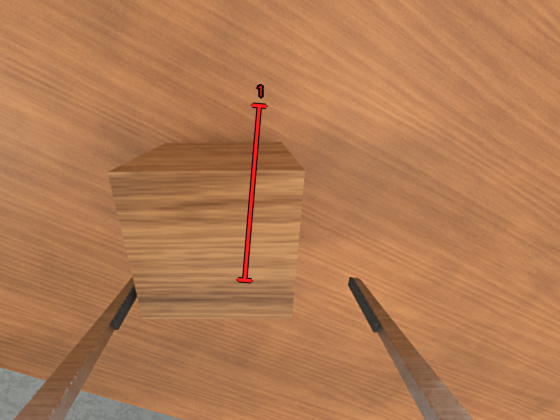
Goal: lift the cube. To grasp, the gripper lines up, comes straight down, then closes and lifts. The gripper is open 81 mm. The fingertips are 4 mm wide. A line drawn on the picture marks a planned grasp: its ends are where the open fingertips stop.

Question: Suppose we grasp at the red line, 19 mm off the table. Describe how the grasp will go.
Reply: It's held firmly, and lifts cleanly.
